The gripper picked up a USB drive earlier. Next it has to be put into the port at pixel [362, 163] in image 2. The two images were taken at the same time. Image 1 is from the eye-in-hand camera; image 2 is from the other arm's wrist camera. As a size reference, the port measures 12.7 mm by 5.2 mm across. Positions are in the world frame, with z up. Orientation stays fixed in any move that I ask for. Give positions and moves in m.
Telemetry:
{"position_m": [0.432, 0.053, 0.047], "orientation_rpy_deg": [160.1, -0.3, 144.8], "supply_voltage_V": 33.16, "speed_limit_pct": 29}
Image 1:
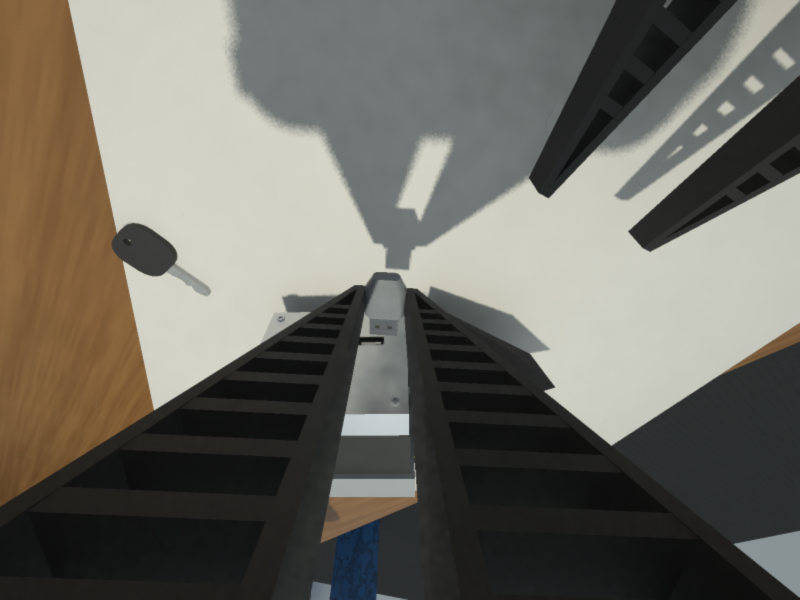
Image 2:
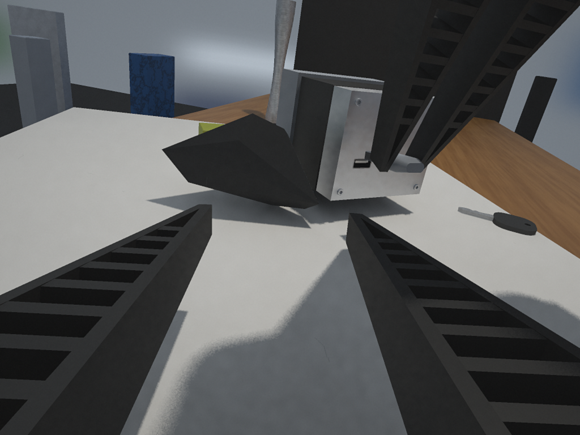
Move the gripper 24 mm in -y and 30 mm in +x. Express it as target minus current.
[0.030, -0.024, 0.000]
